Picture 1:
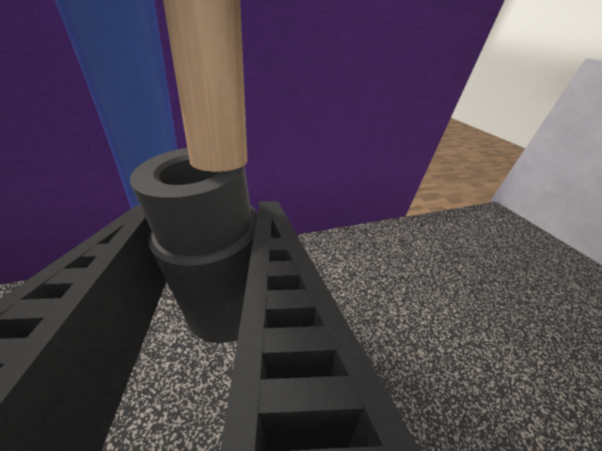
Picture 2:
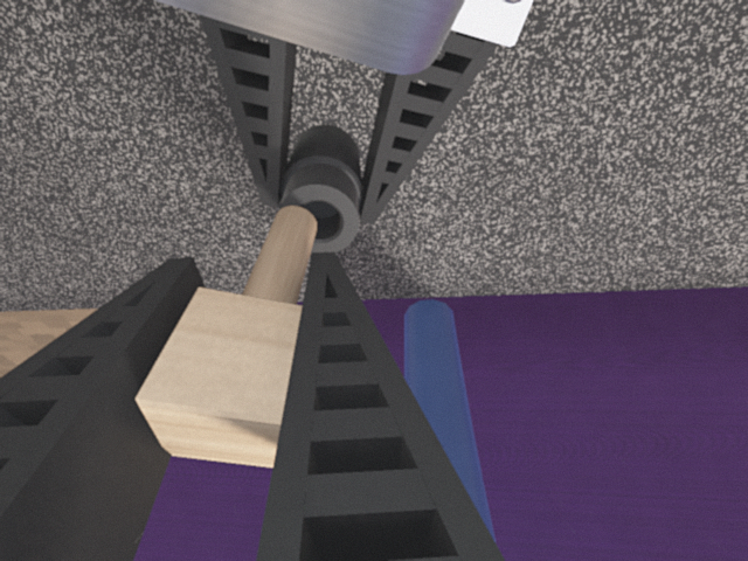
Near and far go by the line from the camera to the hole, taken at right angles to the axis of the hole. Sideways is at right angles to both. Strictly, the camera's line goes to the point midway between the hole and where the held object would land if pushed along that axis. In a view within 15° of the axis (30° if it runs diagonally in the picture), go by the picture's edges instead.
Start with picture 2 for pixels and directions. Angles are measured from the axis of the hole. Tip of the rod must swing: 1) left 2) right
1
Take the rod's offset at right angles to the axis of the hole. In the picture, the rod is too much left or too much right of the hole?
Too much left
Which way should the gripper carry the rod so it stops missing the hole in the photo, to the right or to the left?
It should carry it to the right.
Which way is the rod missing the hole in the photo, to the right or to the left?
It's missing it to the left.
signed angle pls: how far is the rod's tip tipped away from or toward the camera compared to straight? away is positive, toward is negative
-5.4°
